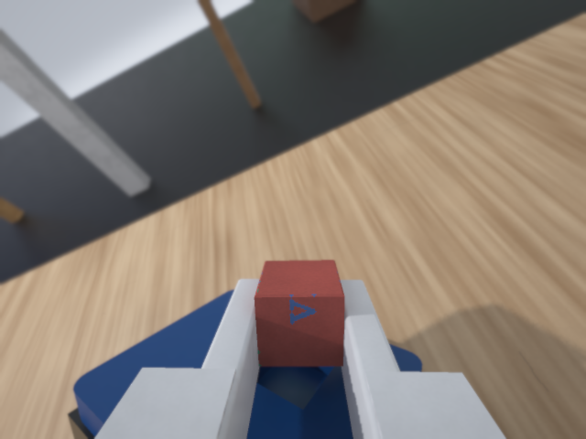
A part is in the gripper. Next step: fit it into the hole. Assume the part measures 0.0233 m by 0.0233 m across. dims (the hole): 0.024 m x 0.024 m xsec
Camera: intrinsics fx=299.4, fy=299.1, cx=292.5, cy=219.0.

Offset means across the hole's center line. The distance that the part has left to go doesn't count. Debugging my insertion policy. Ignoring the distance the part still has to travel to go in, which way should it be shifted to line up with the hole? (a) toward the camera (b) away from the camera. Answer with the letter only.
b
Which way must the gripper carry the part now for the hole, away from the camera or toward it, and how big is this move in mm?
Away from the camera, 2.1 mm.
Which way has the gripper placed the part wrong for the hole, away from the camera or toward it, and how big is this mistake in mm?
Toward the camera, 2.1 mm.
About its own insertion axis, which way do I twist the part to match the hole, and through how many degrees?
Clockwise, through 32.6 degrees.
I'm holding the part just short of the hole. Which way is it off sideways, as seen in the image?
Right.
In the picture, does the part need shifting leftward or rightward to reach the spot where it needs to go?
It needs shifting leftward.
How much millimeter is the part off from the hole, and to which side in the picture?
3.0 mm to the right
